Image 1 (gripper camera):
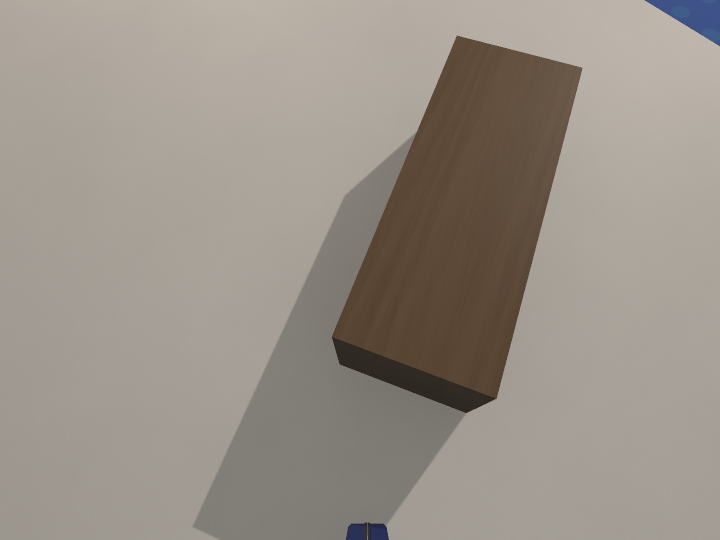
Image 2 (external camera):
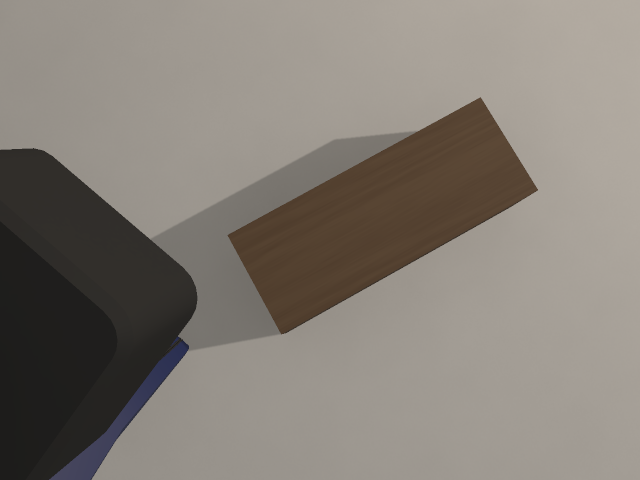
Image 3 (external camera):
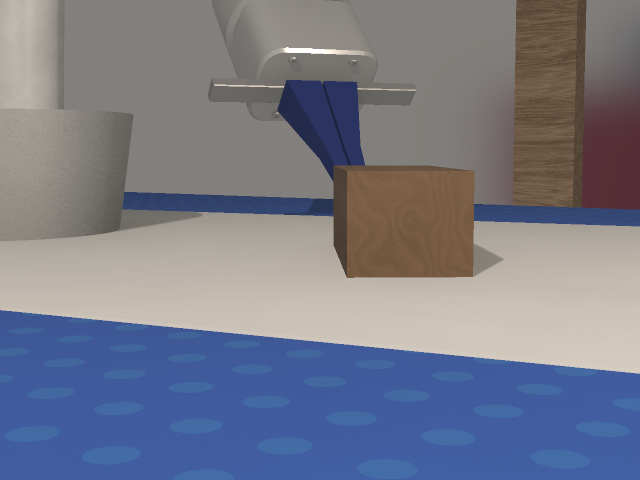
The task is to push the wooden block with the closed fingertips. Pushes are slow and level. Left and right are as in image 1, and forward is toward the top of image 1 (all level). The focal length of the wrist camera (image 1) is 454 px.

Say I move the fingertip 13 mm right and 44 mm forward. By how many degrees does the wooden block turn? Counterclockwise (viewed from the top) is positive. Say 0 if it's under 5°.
0
